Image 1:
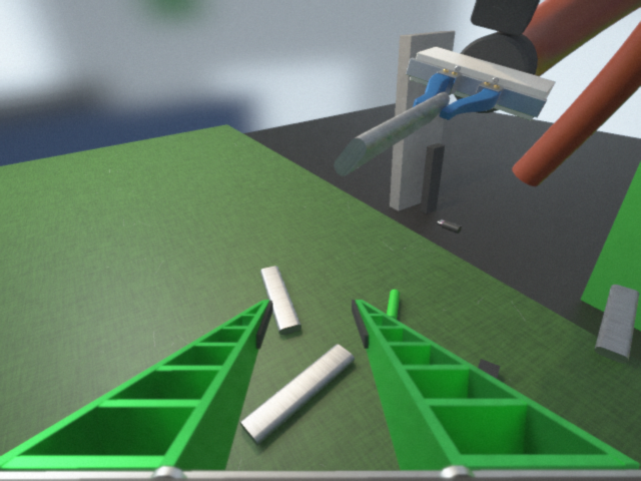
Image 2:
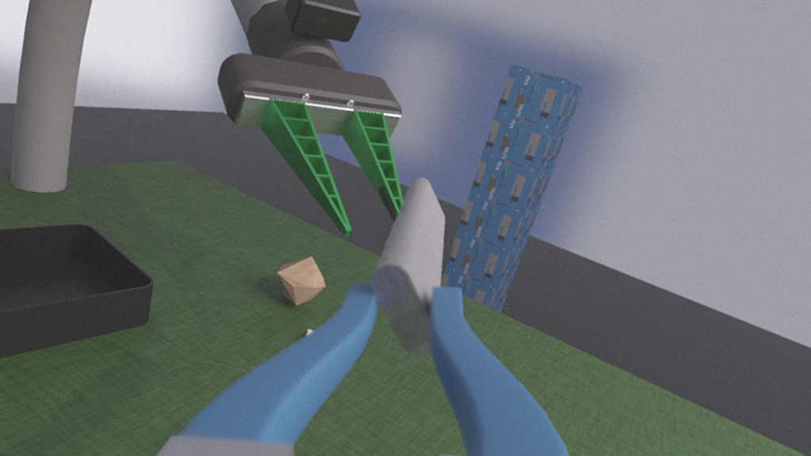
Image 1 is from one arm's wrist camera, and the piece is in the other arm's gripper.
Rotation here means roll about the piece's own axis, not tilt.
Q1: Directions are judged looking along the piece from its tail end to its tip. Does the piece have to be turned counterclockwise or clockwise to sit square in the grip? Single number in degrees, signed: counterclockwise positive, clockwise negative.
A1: -25
